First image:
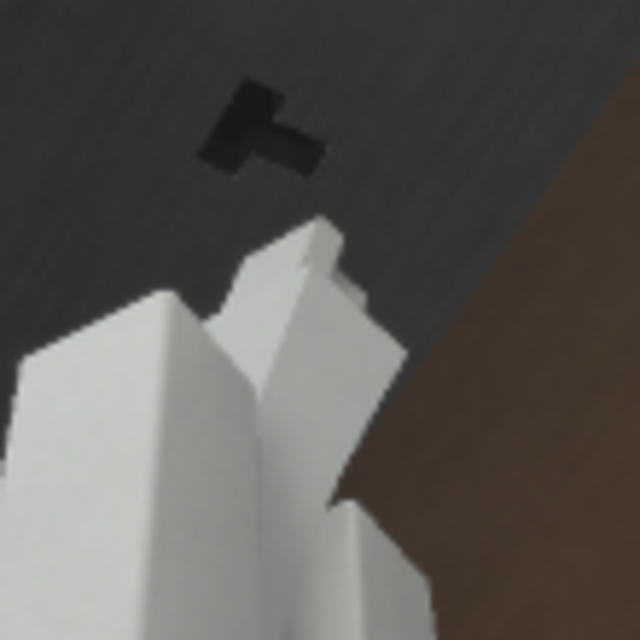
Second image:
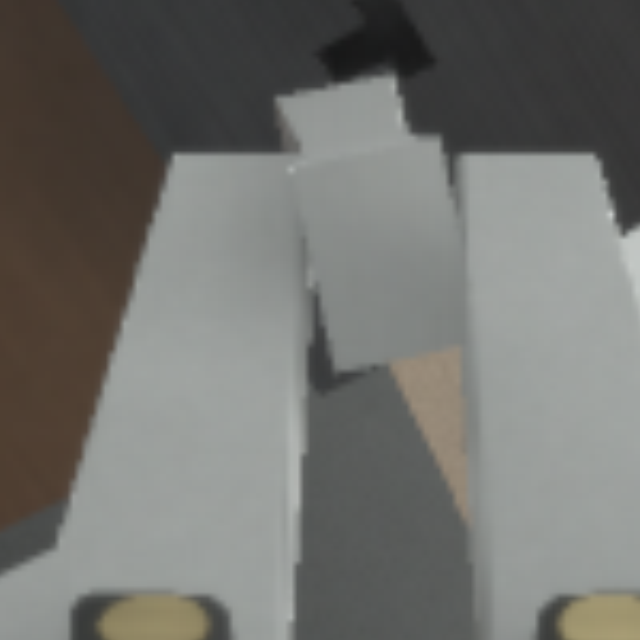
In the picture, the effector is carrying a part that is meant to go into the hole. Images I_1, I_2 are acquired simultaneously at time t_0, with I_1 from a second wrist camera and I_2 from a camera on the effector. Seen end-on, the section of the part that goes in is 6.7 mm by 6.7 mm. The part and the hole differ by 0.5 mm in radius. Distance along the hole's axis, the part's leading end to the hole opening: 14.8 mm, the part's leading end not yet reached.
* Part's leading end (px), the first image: x=319, y=269
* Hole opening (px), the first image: x=270, y=141
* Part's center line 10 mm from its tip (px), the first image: x=276, y=376
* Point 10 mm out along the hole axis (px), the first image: x=264, y=226
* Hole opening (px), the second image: x=368, y=46
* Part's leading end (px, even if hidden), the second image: x=345, y=155
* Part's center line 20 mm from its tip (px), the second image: x=363, y=200
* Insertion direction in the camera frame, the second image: [-0.01, -0.21, 0.98]
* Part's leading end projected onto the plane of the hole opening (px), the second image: x=345, y=84
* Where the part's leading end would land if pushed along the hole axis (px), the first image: x=323, y=139
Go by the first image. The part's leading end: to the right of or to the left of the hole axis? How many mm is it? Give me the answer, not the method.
Right, 4 mm
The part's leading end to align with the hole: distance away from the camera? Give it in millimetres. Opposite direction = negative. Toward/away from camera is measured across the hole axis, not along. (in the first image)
0
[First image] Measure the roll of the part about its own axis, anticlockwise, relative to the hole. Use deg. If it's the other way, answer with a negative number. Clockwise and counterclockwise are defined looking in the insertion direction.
-19
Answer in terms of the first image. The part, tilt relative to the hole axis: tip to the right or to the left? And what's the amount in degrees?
Right, 13 deg
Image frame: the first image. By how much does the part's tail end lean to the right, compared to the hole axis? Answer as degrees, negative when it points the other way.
-13
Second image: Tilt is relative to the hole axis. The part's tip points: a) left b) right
a
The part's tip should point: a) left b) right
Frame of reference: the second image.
b
